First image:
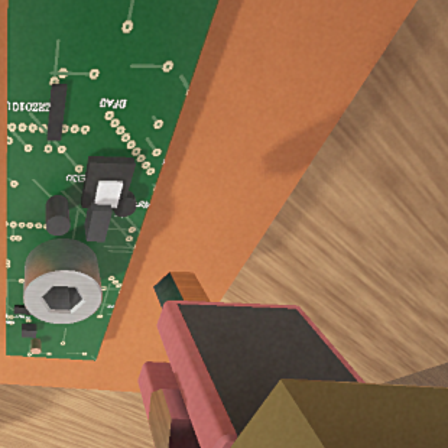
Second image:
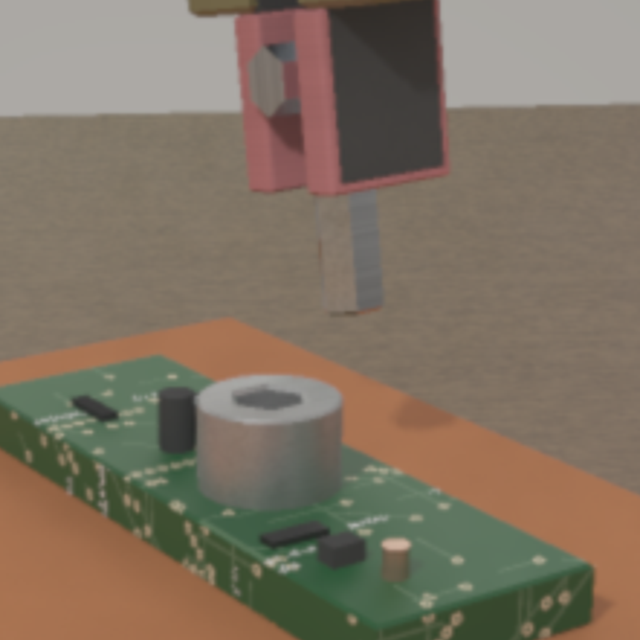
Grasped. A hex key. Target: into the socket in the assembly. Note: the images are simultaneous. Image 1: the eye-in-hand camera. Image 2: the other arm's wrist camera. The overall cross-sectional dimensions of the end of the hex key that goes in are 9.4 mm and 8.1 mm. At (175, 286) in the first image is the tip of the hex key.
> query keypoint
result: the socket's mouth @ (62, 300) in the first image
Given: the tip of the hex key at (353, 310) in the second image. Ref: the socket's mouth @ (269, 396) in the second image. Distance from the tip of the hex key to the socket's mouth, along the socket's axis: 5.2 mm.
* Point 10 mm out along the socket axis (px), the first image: (64, 332)
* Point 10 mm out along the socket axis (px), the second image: (269, 323)
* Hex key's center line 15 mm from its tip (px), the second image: (345, 203)
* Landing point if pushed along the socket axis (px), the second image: (353, 346)
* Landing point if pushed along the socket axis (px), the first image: (169, 269)
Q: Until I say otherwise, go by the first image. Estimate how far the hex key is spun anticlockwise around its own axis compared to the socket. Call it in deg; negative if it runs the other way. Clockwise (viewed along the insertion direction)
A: 1.3
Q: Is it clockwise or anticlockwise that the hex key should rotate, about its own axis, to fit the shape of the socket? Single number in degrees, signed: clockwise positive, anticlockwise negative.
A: 1.3
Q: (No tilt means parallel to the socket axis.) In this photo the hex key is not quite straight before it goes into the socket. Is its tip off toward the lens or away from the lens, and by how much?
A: Away from the lens, 8.2°
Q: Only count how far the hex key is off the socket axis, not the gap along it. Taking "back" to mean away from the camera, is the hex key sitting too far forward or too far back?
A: too far forward
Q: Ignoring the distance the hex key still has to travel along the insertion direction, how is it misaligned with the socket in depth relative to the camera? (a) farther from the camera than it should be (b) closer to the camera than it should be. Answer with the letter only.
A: b
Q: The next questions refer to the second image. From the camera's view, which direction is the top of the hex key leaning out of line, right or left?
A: Left
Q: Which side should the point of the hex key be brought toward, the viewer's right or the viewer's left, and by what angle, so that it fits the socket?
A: The viewer's left, 5.2°
